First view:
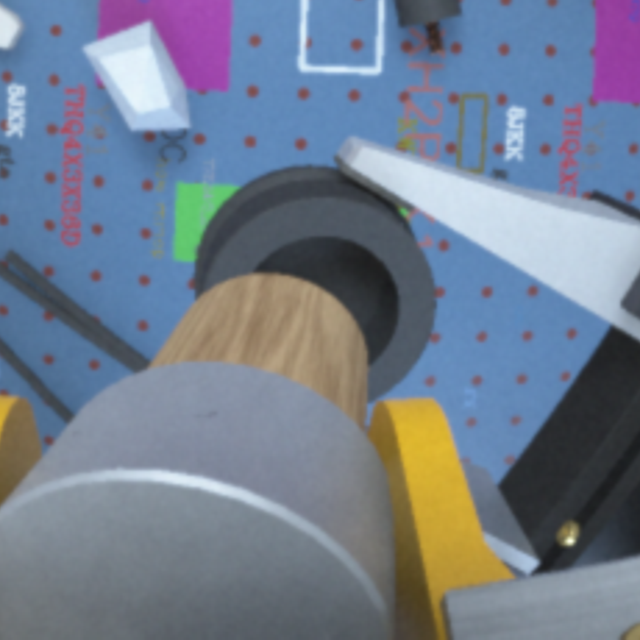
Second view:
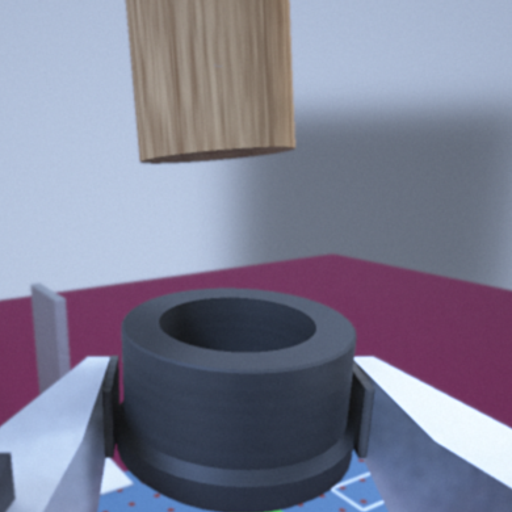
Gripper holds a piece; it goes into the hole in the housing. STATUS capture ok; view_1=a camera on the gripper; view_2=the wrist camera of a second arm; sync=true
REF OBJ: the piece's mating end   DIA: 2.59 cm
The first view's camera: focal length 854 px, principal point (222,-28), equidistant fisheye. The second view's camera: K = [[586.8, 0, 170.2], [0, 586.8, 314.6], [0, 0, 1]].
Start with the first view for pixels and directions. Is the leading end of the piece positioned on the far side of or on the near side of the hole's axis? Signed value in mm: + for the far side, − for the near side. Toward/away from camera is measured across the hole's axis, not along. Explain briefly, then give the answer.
The first view: tip at (268,365), hole at (319,313)
The second view: tip at (216,155), hole at (236,321)
Let g be the gap along the axis, d the offset away from the first view's camera, and s the offset to the right in the first view
s ≈ -8.9 mm
In the first view it looks 4.7 mm out along the axis: 0.36 g + 0.93 d + 0.08 s = 4.7
In the second view it looks 27.6 mm out along the axis: 0.94 g - 0.27 d - 0.21 s = 27.6
Solving: g = 26.1 mm, d = -4.3 mm
Answer: -4.3
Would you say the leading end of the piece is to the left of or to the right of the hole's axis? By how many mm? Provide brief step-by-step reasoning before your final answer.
Tip at (268,365), hole at (319,313)
Gap along the axis ≈ 26.2 mm
Pushed straight in, it lands at (259,302)
Its miss has a component of 56.0 px left
Scale that way ≈ 6.26 px/mm
Offset = 56.0 / 6.26 = 8.9 mm
Answer: 8.9 mm left
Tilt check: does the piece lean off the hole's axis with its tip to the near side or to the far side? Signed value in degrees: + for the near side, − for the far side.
-3
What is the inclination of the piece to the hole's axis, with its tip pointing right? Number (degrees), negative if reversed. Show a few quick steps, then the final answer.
Tip at (268,365)
50 mm back along its center line: (188,594)
If it were straight, that would be at (299,603)
The difference has a component of 105.6 px left
At about 12.91 px/mm, that's 105.6 / 12.91 = 8.2 mm
Its tail end leans asin(8.2 / 50) = 9° that way, so its tip points right
Answer: 9
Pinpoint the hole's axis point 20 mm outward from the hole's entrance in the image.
(335,360)
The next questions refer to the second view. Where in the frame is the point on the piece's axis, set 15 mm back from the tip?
(210,60)
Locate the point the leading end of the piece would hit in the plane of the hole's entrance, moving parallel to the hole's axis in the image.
(212,303)
